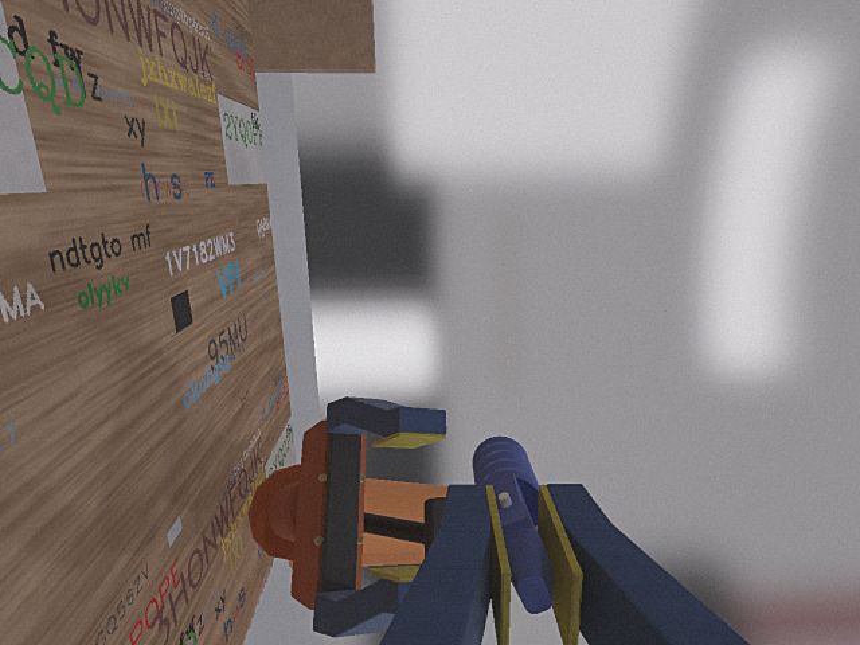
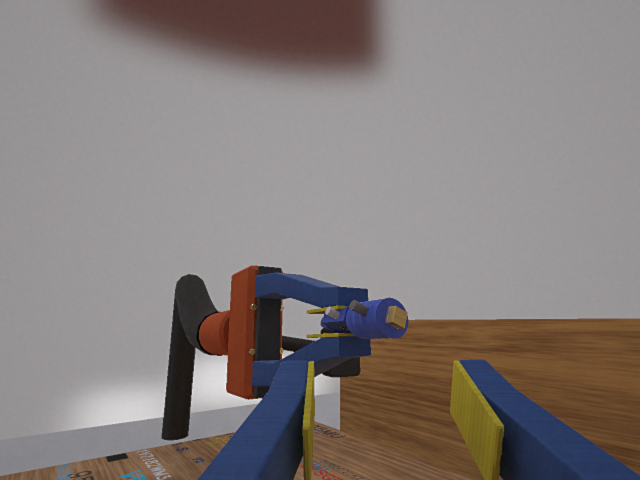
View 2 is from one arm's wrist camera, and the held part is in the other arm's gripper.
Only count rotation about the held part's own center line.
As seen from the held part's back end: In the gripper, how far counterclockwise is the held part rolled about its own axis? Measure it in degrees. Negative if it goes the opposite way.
21.4
